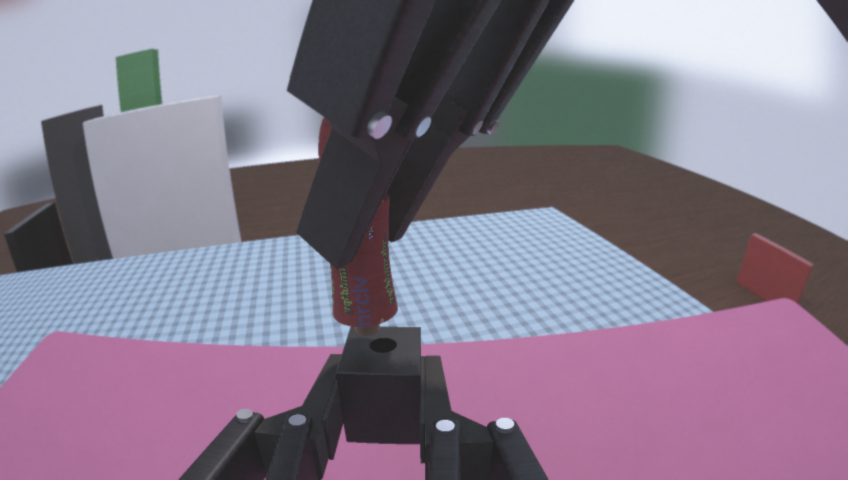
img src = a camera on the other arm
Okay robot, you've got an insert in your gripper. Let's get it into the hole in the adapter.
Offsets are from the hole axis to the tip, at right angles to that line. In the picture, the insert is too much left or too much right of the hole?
Too much left

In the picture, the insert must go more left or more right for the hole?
More right

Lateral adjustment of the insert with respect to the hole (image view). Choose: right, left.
Right

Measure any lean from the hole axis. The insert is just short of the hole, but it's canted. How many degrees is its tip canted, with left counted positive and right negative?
-3°
